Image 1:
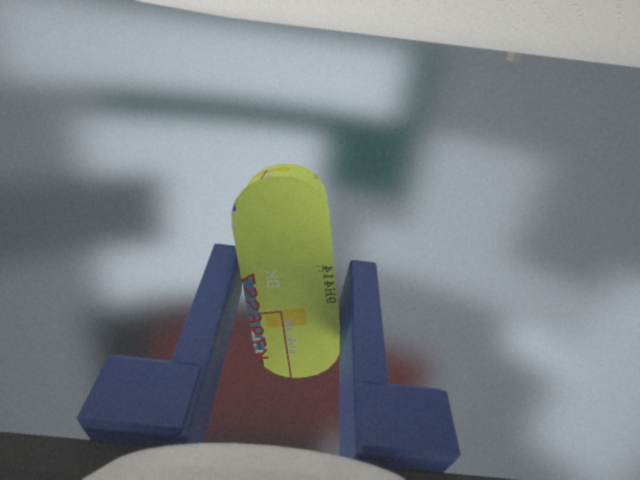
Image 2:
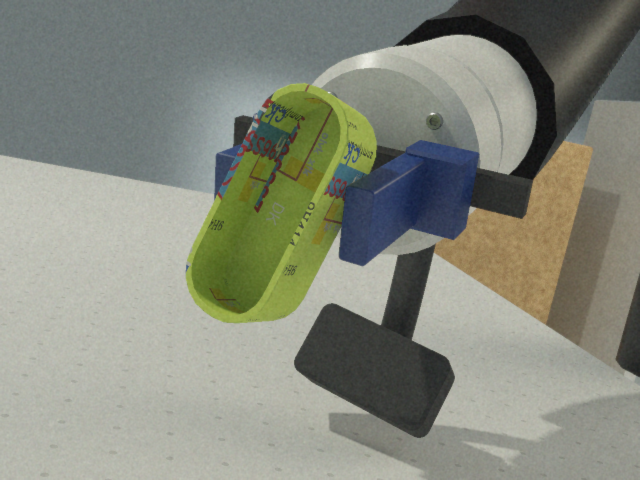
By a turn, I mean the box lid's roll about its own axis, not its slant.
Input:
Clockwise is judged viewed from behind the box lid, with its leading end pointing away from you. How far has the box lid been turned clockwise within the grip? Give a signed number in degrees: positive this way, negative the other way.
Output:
-13
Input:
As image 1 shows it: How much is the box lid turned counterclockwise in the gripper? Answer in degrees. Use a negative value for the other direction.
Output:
+13
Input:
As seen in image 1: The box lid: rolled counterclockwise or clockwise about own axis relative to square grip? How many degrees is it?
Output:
Counterclockwise, 13 deg
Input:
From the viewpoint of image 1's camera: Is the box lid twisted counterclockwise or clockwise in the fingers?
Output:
Counterclockwise
